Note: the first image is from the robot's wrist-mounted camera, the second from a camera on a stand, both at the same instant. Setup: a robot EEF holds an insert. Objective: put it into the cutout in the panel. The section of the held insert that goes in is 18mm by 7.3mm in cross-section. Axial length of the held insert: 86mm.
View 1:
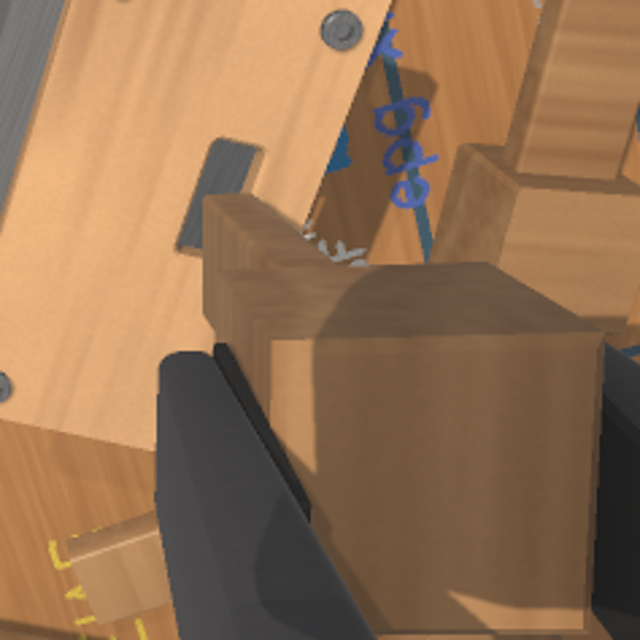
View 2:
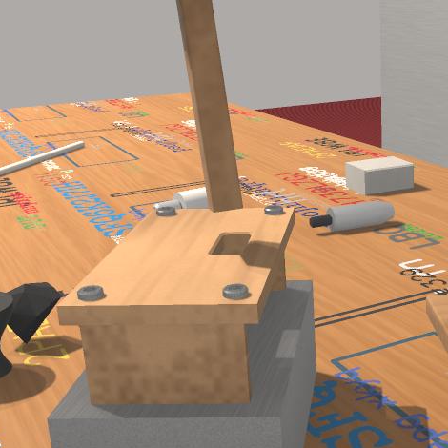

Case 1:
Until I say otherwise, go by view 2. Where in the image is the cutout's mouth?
[231, 242]
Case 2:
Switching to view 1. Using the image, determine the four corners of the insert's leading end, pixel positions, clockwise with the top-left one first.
[202, 194], [256, 192], [255, 318], [202, 319]
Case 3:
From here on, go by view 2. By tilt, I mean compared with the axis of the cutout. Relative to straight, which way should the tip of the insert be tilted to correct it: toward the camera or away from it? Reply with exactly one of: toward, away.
away
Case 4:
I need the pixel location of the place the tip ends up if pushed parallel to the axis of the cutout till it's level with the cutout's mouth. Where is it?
[228, 247]
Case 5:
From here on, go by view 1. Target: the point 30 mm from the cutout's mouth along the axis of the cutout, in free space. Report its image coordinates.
[278, 291]
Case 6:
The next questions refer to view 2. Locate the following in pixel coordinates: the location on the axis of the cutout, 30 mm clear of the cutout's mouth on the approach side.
[222, 128]
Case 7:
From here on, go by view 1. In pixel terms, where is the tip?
[229, 256]
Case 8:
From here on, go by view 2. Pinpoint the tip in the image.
[225, 208]
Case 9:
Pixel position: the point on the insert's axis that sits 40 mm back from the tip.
[200, 46]
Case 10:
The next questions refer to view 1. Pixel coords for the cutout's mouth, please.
[221, 203]
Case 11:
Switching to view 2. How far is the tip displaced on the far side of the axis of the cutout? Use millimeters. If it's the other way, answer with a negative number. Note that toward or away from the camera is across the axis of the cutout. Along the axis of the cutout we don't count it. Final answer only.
-3.9
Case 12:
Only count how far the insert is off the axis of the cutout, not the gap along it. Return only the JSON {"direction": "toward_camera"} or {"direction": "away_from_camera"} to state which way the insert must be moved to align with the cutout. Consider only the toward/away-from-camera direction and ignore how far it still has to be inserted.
{"direction": "away_from_camera"}
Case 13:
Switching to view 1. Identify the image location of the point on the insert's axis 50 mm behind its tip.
[320, 361]
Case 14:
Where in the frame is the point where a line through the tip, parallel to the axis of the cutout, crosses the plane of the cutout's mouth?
[211, 227]
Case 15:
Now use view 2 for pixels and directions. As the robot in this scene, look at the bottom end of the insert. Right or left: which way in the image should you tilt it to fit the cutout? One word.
left
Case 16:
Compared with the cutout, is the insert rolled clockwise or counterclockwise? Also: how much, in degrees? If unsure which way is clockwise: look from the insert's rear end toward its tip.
counterclockwise, 17°
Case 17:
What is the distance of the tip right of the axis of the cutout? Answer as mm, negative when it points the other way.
-0.8
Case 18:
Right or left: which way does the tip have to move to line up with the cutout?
right
